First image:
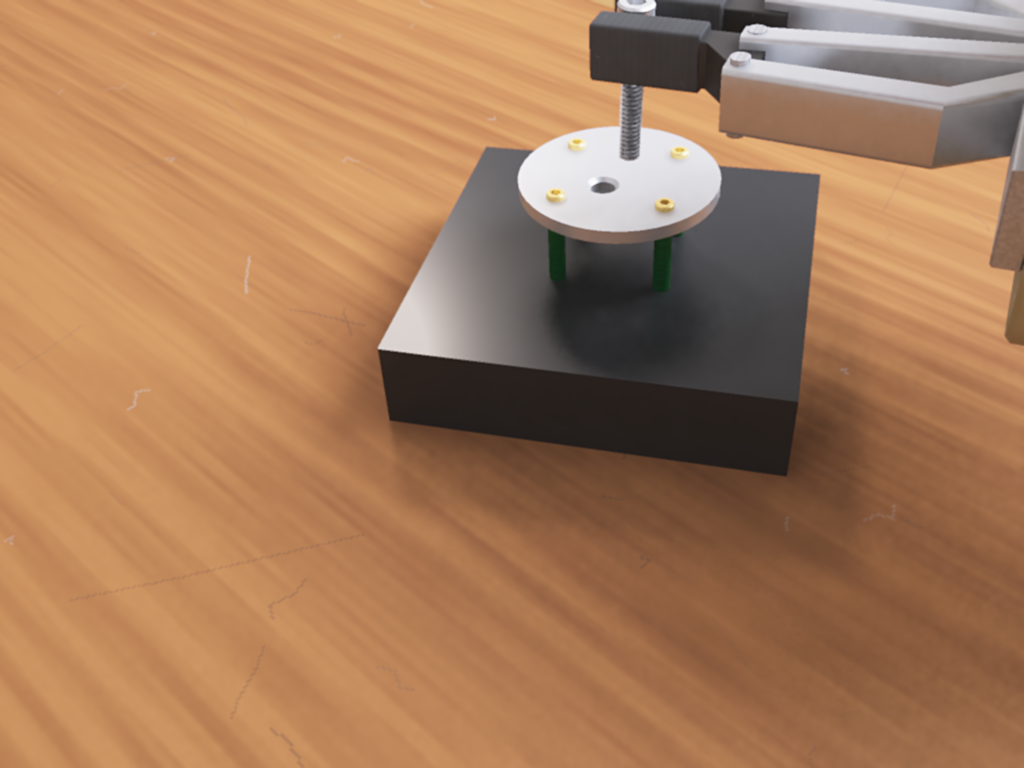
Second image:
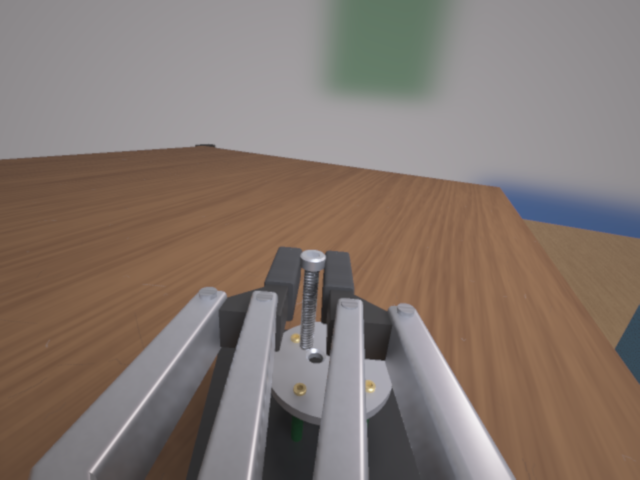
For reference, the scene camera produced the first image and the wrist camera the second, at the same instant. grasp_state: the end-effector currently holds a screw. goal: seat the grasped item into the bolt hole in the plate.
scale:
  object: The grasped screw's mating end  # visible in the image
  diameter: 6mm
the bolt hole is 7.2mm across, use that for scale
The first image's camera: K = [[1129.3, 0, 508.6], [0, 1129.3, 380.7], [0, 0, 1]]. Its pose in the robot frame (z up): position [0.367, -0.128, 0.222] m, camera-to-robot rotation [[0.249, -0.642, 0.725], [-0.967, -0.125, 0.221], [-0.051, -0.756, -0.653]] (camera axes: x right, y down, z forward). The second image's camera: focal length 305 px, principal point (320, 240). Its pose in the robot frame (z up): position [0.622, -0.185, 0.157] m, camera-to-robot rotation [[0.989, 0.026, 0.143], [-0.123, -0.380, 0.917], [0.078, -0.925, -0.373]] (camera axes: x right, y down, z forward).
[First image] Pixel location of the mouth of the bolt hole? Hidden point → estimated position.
(602, 185)

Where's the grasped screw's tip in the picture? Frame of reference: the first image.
(629, 156)

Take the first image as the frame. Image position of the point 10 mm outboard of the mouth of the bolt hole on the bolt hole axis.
(603, 153)

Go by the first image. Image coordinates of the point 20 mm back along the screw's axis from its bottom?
(632, 88)

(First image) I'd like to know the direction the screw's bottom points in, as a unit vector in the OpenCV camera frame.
[0.03, 0.75, 0.66]

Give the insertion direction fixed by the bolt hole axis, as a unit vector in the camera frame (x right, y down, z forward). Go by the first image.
[0.05, 0.76, 0.65]

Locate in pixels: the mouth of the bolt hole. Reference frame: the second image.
(315, 356)

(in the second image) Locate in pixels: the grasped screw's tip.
(306, 346)

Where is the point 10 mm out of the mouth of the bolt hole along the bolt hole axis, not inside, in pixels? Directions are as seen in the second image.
(317, 338)

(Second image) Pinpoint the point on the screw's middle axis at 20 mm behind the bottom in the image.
(309, 306)

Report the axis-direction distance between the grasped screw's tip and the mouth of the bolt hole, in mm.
13.4

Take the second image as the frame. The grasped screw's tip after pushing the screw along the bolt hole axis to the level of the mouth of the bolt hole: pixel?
(304, 370)

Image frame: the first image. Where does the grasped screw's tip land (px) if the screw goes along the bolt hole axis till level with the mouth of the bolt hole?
(628, 198)

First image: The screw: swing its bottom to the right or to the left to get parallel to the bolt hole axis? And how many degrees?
1° right

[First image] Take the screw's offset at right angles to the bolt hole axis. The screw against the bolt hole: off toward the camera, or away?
toward the camera

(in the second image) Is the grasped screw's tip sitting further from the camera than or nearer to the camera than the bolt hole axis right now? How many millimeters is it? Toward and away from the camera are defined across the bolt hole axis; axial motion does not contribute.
9.2 mm nearer
